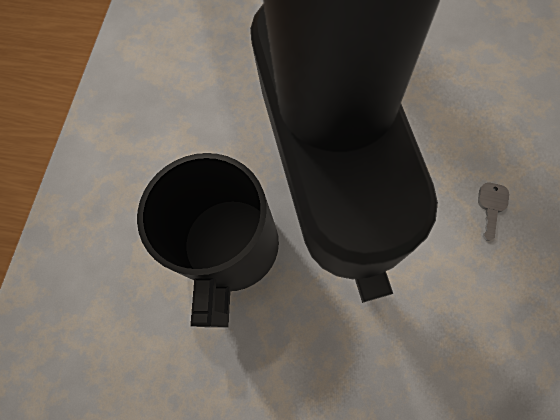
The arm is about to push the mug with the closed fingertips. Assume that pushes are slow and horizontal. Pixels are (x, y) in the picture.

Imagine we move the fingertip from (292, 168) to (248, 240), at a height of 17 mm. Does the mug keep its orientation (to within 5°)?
No
